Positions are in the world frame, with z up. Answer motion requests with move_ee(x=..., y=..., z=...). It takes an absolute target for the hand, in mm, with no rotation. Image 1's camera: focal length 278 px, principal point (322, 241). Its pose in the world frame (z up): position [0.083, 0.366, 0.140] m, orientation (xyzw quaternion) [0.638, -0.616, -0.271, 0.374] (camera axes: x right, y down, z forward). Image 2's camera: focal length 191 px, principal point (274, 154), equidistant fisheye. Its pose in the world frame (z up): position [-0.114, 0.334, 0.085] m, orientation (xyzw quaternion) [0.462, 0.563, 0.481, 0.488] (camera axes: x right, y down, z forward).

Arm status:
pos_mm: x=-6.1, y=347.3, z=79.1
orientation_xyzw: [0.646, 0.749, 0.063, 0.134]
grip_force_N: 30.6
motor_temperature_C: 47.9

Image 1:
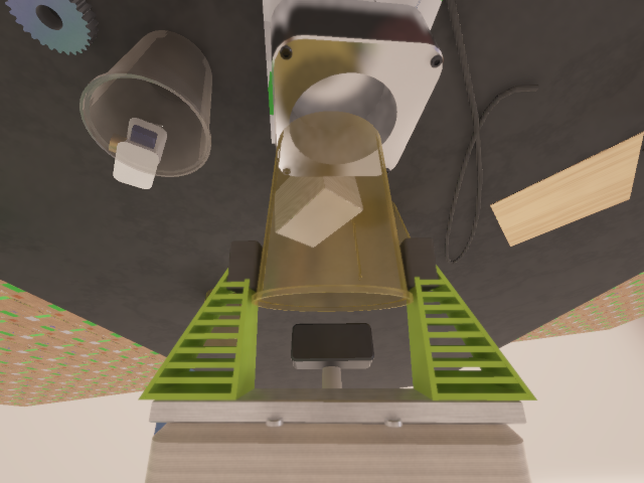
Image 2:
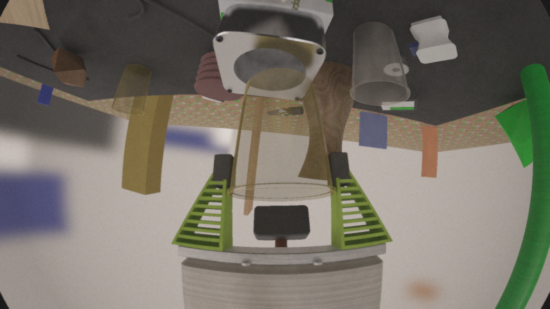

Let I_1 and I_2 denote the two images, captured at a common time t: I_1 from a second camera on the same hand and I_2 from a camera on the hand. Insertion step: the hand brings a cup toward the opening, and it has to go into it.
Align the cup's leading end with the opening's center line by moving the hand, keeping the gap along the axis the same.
move_ee(x=-5.6, y=339.0, z=79.2)
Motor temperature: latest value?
47.9 C
